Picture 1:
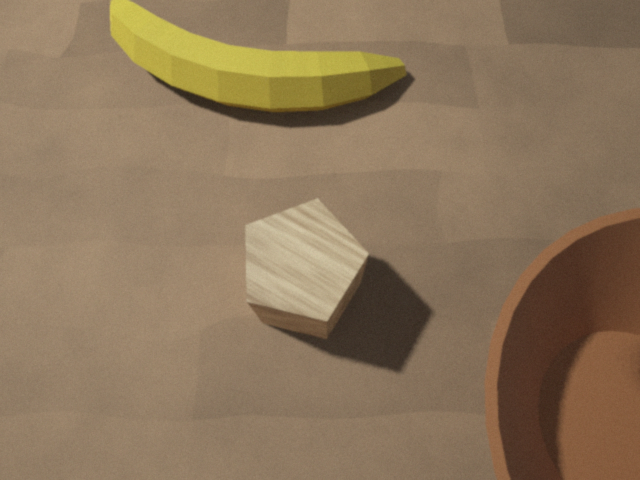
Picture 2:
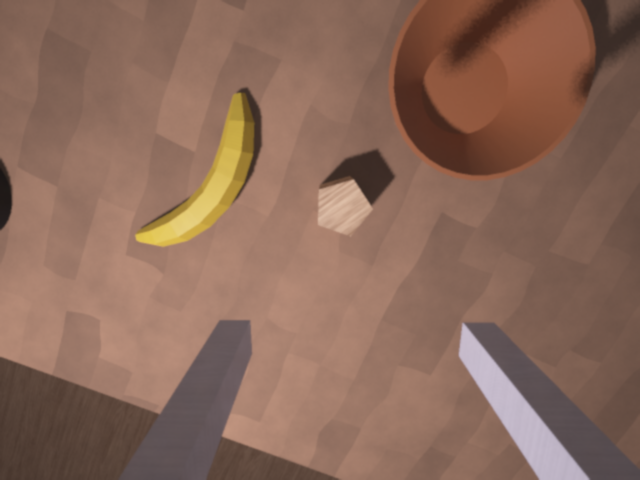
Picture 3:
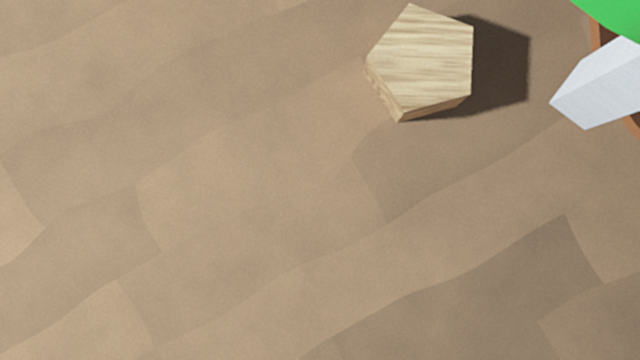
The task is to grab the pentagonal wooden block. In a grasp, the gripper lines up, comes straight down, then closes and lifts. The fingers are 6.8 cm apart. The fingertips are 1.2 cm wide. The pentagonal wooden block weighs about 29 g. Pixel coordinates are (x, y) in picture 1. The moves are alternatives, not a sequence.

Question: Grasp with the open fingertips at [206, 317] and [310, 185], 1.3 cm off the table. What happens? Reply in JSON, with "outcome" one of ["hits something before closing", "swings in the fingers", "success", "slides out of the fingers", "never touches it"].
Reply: {"outcome": "slides out of the fingers"}

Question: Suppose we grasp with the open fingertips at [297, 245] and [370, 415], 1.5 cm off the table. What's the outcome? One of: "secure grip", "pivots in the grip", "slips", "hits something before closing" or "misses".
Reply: hits something before closing

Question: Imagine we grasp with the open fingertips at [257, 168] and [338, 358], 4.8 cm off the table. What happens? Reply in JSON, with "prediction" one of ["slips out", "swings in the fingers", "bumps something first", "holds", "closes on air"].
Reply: {"prediction": "closes on air"}
